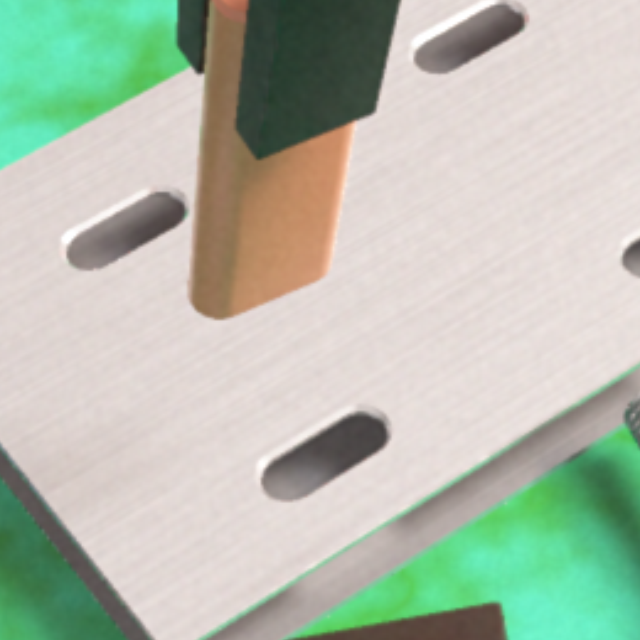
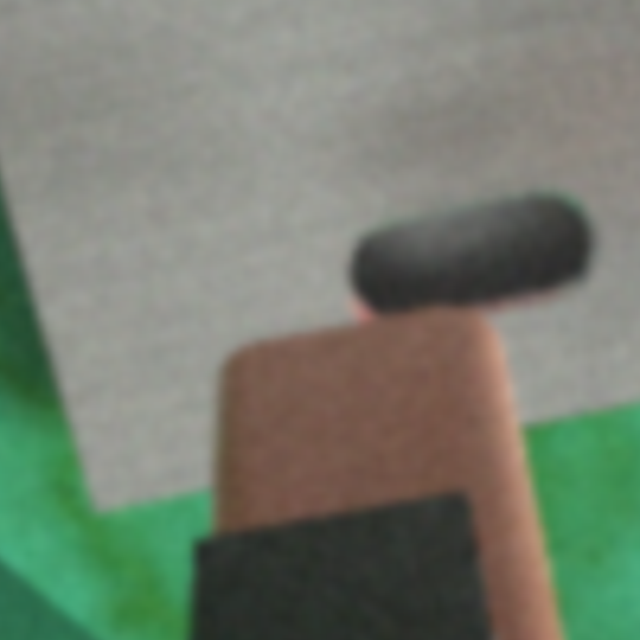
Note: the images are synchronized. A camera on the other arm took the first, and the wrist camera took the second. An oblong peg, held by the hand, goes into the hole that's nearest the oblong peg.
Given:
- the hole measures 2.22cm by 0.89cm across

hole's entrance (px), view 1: [323, 452]
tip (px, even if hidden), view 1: [259, 279]
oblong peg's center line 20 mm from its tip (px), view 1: [271, 189]
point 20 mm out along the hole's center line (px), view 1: [312, 373]
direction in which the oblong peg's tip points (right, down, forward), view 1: [-0.15, 0.44, 0.89]
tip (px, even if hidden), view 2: [358, 371]
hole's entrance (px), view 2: [468, 261]
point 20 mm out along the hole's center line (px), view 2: [451, 319]
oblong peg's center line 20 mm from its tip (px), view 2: [368, 489]
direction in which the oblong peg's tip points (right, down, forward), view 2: [-0.04, -0.45, 0.89]
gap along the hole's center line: 41.9 mm
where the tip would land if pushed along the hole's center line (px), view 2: [409, 241]
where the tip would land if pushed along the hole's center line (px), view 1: [288, 455]

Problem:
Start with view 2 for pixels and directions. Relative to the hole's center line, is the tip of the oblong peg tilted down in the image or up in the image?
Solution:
up

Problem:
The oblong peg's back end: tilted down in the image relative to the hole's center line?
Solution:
yes

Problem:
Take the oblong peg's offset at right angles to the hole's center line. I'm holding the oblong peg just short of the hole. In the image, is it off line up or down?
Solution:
up

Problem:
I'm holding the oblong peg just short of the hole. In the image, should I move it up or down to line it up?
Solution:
down

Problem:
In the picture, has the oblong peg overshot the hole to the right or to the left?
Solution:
It has overshot to the left.

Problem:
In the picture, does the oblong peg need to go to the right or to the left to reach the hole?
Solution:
It needs to go to the right.

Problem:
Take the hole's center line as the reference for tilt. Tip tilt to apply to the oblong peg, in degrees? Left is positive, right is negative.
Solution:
-8.2°

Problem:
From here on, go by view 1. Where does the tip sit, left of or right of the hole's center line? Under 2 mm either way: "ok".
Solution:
left

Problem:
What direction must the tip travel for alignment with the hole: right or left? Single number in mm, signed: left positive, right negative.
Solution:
-5.5
